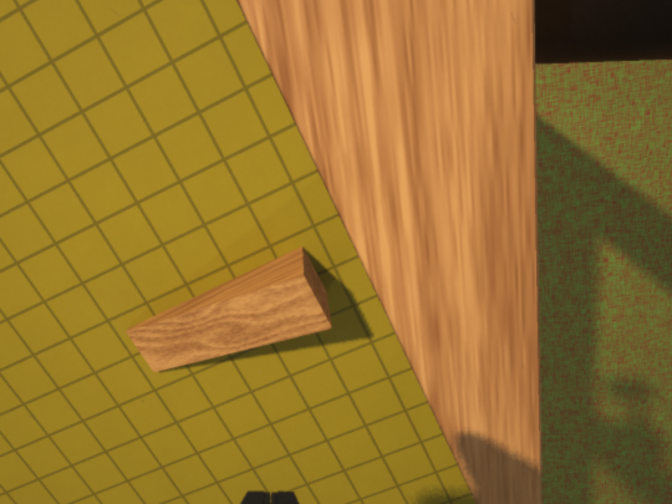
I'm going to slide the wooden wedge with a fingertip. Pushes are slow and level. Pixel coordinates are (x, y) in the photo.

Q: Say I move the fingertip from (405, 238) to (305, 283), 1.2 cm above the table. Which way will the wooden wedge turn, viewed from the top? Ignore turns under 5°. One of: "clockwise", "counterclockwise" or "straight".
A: straight
